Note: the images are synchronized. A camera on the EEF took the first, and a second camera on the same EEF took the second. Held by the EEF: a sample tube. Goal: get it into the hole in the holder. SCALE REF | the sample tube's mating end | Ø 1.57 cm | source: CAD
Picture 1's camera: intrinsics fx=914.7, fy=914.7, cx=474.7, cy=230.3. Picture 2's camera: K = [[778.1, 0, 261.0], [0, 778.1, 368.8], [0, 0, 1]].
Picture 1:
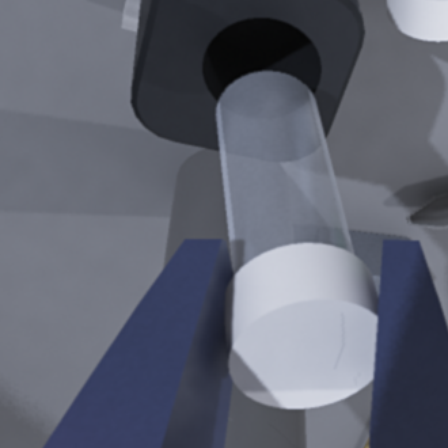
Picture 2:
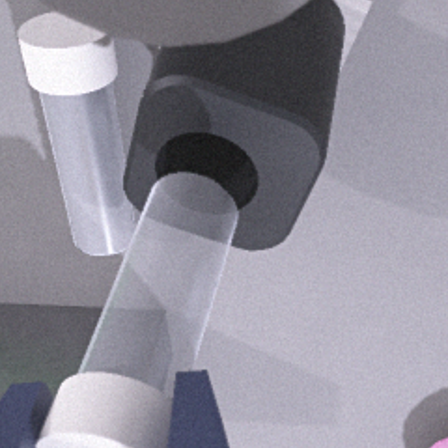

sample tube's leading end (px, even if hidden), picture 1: (266,111)
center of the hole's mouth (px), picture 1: (262,70)
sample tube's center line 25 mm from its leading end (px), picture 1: (284,209)
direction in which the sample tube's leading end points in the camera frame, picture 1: [-0.26, -0.64, 0.72]
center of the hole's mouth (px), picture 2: (206,175)
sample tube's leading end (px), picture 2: (195,204)
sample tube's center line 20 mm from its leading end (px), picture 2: (165,290)
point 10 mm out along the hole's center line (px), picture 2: (196,213)
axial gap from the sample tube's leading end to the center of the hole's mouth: 9.6 mm
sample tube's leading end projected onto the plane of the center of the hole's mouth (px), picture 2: (205,168)
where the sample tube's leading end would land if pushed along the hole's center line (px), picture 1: (264,79)
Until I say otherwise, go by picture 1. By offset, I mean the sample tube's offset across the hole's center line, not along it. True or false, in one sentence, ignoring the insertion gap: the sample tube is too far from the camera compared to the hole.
True, it is too far from the camera.
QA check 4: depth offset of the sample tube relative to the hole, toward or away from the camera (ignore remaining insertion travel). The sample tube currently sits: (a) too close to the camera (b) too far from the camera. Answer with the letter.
b
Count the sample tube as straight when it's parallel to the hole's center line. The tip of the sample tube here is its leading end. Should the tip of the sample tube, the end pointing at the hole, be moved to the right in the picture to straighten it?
Yes
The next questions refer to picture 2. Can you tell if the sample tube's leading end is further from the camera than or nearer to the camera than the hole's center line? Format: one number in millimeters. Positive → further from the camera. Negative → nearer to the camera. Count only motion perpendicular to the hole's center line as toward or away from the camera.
-1.6
